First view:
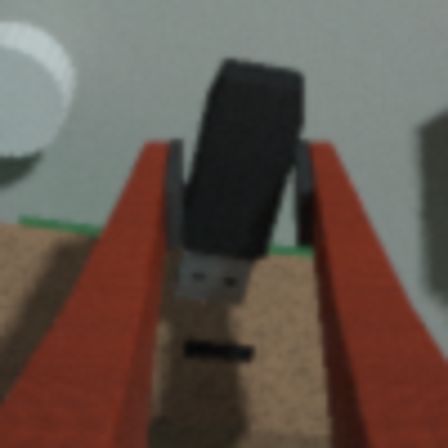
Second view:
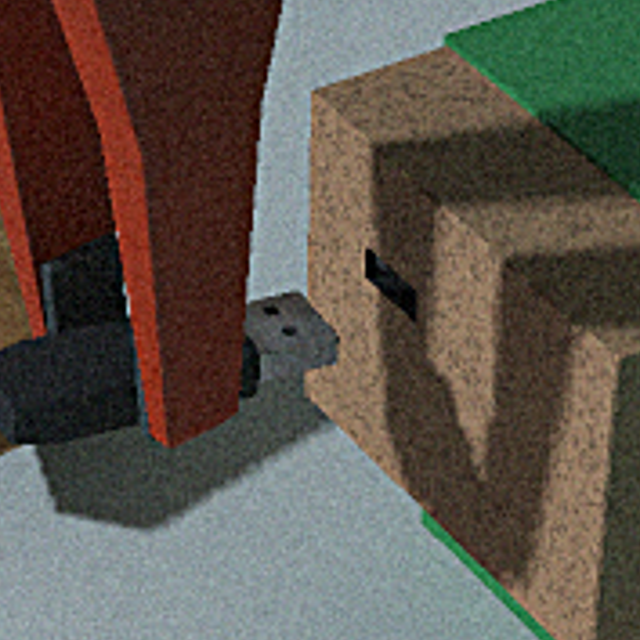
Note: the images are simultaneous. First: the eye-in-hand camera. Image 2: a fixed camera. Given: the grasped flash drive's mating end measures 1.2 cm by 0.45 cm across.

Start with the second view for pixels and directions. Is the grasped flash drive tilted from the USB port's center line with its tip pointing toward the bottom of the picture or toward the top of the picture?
Down

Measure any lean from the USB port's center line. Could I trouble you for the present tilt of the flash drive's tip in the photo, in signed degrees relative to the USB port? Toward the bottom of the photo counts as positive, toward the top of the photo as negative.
+6°

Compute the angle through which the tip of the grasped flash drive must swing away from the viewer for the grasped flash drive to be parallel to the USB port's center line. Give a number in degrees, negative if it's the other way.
2

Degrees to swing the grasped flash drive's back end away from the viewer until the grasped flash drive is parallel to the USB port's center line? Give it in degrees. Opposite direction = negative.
-2

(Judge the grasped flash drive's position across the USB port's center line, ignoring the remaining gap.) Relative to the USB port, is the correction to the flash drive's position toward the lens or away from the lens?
Away from the lens

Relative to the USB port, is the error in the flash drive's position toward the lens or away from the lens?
Toward the lens
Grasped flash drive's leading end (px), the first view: (208, 294)
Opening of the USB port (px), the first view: (218, 351)
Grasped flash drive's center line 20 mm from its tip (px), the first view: (230, 206)
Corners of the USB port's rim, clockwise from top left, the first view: (184, 338), (254, 345), (253, 364), (182, 357)
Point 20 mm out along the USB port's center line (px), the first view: (229, 265)
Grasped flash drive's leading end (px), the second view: (318, 326)
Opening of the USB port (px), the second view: (391, 284)
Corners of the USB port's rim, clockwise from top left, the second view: (365, 244), (418, 292), (417, 325), (364, 276)
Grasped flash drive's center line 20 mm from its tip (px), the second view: (179, 359)
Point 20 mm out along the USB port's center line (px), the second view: (262, 331)
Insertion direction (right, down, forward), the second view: [0.86, -0.33, 0.39]
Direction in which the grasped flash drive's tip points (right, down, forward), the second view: [0.91, -0.23, 0.35]
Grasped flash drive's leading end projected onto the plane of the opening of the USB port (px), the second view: (403, 295)
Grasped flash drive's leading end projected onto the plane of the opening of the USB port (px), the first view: (202, 350)

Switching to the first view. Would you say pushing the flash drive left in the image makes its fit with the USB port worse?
Yes

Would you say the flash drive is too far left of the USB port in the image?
Yes
